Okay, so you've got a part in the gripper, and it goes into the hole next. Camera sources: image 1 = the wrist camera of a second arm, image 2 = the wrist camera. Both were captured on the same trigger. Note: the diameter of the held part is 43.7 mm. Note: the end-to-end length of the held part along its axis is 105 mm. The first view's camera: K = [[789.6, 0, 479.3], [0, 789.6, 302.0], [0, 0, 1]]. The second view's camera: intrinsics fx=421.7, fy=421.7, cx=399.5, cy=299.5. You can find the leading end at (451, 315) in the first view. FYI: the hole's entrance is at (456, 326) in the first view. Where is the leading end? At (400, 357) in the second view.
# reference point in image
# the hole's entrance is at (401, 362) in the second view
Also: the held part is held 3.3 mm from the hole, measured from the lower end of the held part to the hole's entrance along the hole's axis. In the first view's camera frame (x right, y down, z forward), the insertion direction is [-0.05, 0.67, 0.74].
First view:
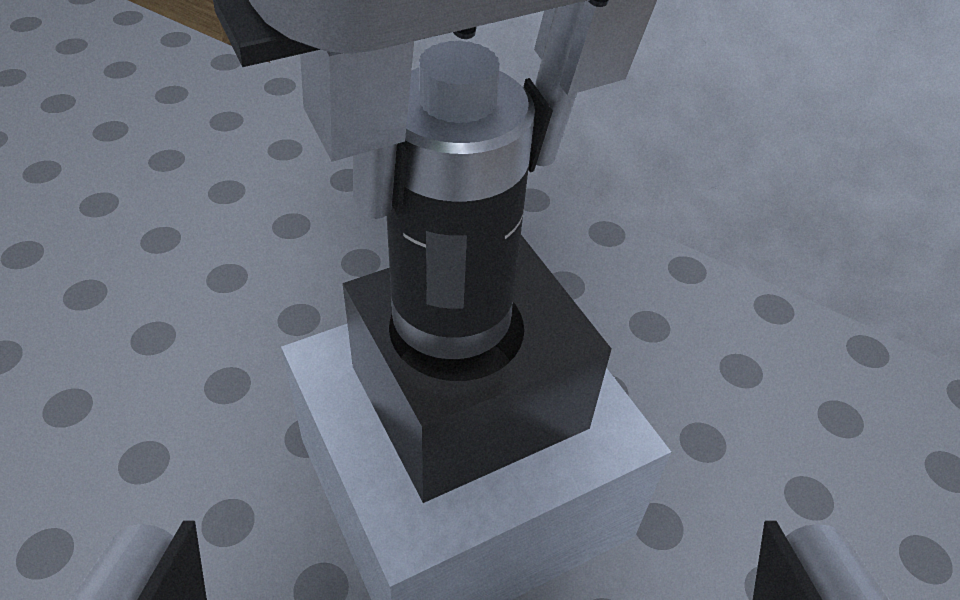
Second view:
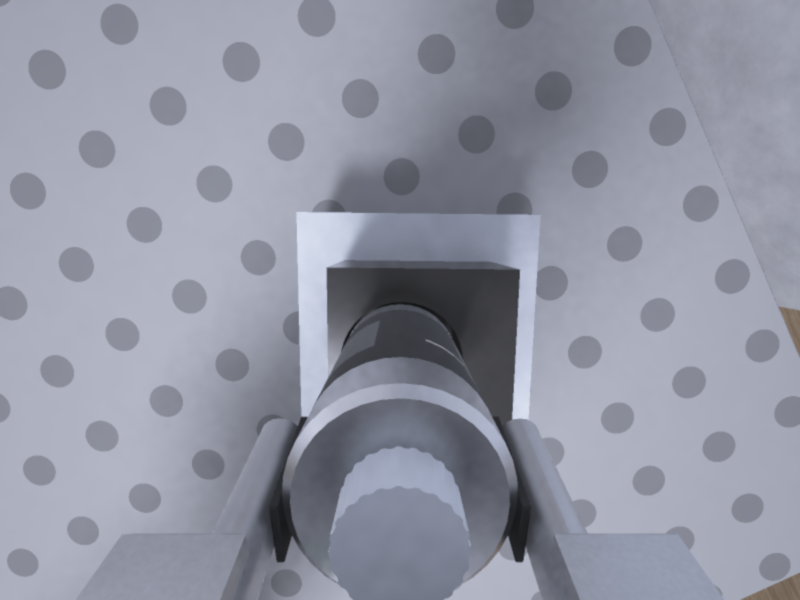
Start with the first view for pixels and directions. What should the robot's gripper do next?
Move the part 2.4 mm towards the camera. Then guide it straight in.
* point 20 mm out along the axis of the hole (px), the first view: (458, 289)
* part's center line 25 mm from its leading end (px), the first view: (453, 268)
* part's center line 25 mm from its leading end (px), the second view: (400, 378)
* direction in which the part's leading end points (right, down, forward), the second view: [0.00, -0.15, 0.99]
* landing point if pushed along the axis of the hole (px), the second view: (400, 355)
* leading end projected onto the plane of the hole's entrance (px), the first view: (451, 321)
